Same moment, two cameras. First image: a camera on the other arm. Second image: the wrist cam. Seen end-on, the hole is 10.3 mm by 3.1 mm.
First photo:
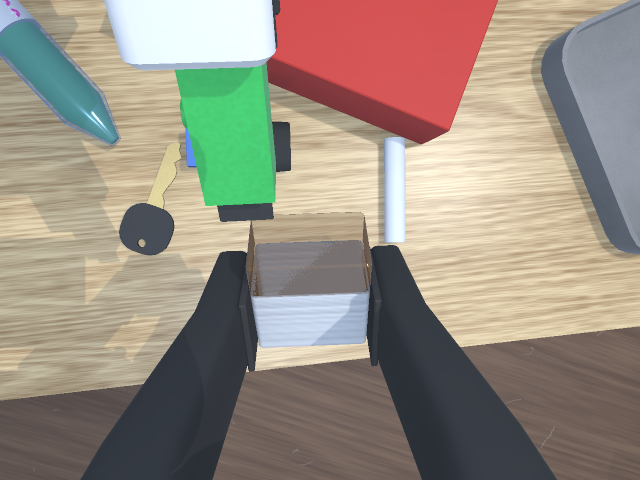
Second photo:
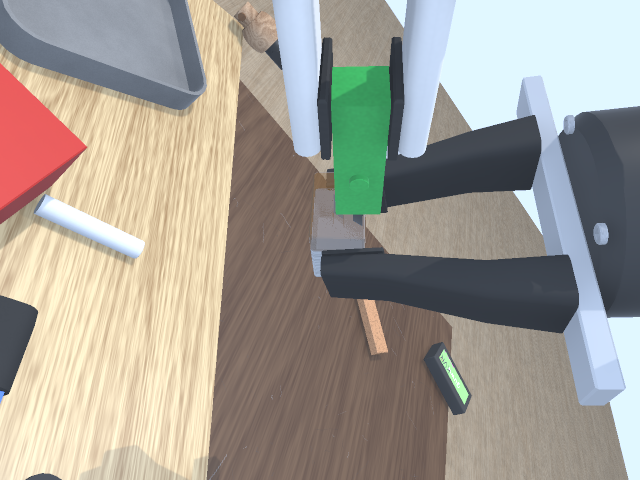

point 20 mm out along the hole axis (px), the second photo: (336, 155)
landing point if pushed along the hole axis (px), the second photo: (356, 233)
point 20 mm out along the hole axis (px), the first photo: (303, 146)
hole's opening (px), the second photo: (338, 203)
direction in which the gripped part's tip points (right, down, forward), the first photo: [0.02, 0.74, 0.67]
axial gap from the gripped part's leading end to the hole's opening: 0.010 m
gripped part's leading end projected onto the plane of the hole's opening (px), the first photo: (254, 260)
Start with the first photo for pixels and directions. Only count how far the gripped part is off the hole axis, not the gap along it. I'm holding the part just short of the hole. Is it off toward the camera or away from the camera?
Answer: It's off toward the camera.
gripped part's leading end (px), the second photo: (357, 212)
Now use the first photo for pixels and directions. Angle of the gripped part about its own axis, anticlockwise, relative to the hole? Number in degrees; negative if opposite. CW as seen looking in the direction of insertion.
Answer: 1
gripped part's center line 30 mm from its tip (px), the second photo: (359, 125)
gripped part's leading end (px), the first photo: (247, 216)
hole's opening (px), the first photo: (308, 238)
